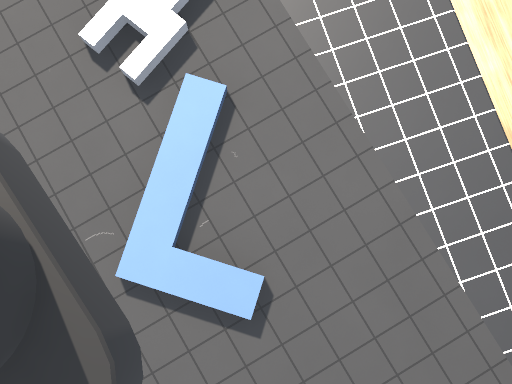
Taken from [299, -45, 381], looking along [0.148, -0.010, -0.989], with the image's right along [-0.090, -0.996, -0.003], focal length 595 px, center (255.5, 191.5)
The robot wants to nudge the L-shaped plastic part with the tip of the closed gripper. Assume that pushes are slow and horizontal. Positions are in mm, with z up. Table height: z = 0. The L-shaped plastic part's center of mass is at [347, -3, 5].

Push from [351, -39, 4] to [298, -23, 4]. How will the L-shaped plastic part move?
It slides, and turns clockwise by about 10° (seen from above).

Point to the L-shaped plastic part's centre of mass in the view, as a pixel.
[184, 210]
